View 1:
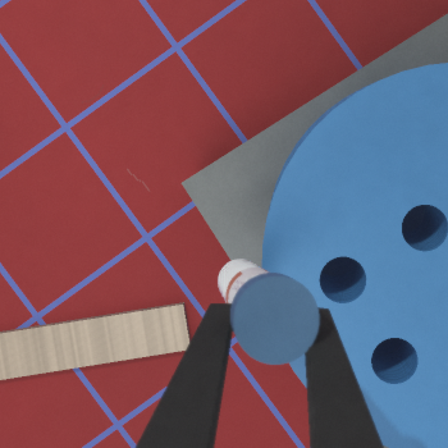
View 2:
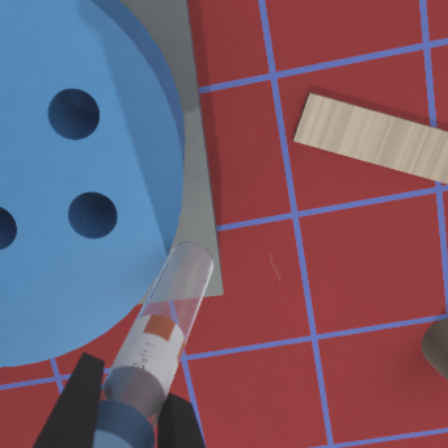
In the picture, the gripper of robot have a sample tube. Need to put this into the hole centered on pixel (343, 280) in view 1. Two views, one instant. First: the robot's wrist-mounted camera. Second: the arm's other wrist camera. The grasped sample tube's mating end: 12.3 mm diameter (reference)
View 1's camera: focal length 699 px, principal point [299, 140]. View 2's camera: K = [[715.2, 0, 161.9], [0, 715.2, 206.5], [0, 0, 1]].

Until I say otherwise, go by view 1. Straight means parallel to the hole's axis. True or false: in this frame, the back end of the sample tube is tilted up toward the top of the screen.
True

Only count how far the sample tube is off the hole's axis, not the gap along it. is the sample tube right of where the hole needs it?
no

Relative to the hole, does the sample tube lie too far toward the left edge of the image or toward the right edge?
It lies too far toward the left edge.

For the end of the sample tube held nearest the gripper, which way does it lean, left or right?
right

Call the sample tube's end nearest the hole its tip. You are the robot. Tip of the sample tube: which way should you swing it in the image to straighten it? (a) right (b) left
a

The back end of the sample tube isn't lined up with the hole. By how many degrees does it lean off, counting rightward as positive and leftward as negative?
+8.7°
